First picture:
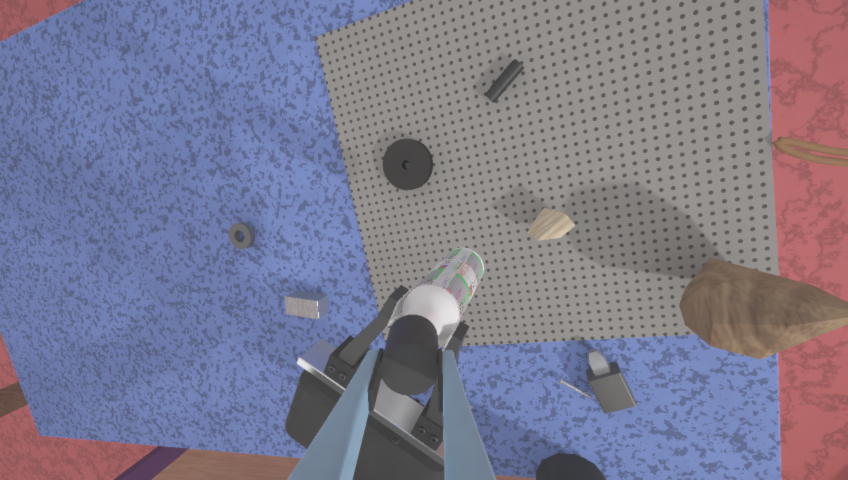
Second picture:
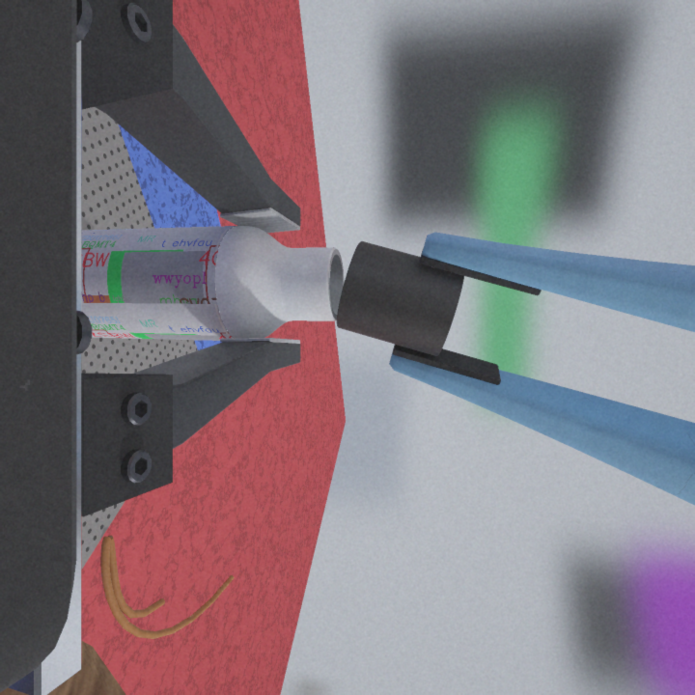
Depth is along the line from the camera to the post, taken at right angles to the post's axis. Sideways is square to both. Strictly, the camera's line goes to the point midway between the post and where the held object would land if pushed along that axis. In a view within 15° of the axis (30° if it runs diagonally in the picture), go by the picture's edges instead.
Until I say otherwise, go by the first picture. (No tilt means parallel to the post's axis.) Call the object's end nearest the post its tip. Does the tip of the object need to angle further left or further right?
Further right
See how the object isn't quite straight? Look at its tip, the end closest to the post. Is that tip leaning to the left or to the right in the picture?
Left
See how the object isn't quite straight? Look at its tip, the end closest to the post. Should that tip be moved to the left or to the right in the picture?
Right
